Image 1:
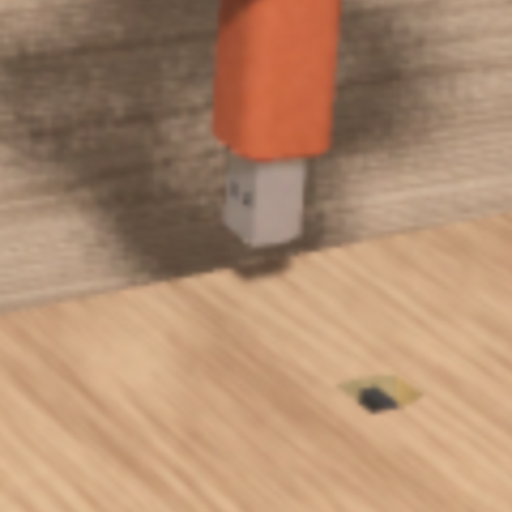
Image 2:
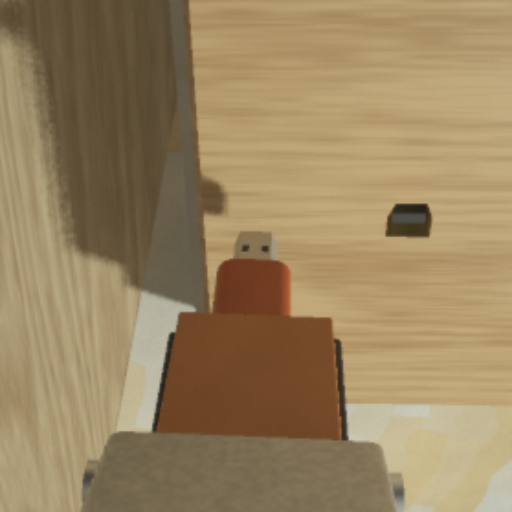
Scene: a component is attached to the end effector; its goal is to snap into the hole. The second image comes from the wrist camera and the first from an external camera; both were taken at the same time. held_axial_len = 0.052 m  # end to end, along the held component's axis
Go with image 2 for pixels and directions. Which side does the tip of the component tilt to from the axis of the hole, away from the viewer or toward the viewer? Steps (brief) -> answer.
If it were straight, the component would be seen about 38° from end-on
It's seen about 35° from end-on
Its back end leans 38 - 35 = 3° toward the viewer, so its tip points away from the viewer
=> away
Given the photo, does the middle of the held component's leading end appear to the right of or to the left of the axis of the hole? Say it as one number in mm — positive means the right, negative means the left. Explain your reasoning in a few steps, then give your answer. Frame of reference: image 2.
Tip at [256, 246], hole at [409, 220]
Gap along the axis ≈ 9.1 mm
Pushed straight in, it lands at [257, 218]
Its miss has a component of 151.3 px to the left
Scale that way ≈ 5.16 px/mm
Offset = 151.3 / 5.16 = 29.3 mm
=> -29.3
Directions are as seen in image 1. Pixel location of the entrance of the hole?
[382, 392]
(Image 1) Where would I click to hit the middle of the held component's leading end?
[263, 233]
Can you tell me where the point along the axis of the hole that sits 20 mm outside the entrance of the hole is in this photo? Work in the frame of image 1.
[388, 233]
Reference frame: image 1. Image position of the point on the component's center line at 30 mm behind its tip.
[279, 4]
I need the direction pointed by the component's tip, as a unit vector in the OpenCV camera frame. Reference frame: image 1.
[-0.08, 0.96, 0.26]
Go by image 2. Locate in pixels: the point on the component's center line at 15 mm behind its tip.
[253, 297]
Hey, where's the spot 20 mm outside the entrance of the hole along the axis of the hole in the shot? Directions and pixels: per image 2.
[421, 287]
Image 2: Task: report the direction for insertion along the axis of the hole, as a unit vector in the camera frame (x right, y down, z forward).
[0.04, -0.65, 0.76]
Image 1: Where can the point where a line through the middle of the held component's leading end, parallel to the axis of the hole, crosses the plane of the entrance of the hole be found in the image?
[262, 299]
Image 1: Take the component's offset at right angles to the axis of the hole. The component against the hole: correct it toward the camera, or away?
toward the camera
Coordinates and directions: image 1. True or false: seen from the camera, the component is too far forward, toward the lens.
False
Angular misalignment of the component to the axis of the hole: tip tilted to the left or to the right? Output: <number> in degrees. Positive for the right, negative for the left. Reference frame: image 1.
-2
